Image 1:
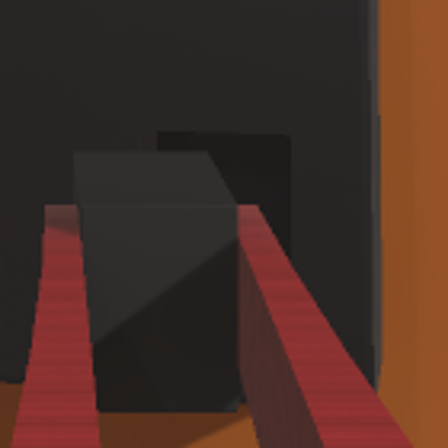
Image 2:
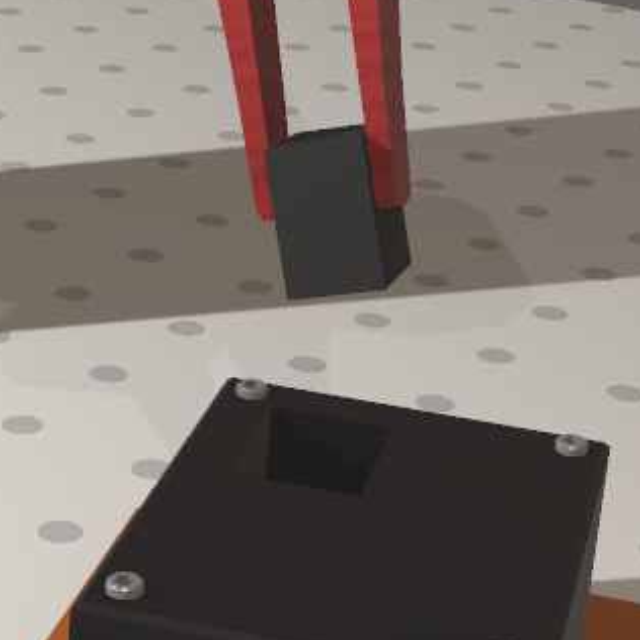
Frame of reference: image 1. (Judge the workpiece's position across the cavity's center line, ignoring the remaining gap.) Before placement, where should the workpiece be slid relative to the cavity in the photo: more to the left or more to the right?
It should be slid more to the right.
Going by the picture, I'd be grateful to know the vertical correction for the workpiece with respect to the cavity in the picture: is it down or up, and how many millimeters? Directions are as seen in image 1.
Down, 1.9 mm
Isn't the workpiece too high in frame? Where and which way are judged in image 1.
Yes
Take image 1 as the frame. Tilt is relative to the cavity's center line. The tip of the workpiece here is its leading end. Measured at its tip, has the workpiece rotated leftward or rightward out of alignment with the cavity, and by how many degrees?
Leftward, 15.7°
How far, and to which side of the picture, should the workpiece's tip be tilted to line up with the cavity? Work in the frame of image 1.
15.7° to the right
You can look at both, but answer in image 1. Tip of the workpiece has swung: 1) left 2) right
1
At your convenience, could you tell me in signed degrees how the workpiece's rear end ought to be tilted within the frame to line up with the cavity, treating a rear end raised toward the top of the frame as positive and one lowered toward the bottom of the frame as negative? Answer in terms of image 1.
+9.3°
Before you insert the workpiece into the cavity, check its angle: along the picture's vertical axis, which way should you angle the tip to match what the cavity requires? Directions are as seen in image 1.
Down
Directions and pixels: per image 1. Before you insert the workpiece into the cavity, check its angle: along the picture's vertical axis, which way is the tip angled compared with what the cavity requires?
Up
